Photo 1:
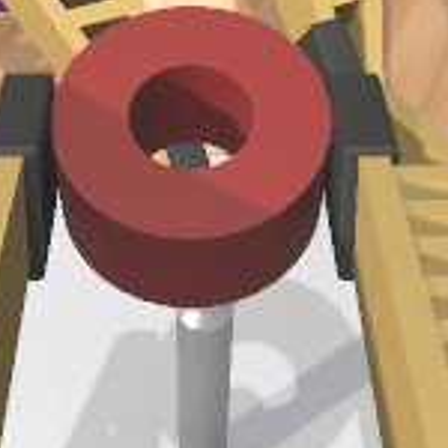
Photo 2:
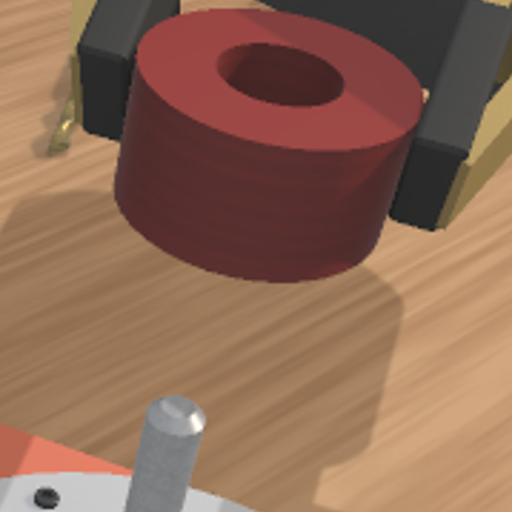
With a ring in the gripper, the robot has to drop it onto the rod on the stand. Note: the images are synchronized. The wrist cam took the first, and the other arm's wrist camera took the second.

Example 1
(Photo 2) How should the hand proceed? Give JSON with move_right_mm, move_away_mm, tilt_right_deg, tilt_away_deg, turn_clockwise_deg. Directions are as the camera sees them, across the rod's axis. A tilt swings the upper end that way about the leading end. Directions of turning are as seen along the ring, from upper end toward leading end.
{"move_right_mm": -1.9, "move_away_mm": -1.1, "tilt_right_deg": 0, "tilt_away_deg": 0, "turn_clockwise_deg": 0}
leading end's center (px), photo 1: [191, 191]
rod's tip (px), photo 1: [205, 298]
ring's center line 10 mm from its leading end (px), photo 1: [191, 144]
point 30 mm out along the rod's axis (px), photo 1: [206, 178]
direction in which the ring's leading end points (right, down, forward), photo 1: [0.01, 0.61, 0.79]
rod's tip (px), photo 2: [178, 406]
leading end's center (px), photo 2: [245, 205]
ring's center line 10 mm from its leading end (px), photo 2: [267, 123]
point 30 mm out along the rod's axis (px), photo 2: [229, 199]
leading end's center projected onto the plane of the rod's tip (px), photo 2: [194, 404]
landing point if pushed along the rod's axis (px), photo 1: [191, 308]
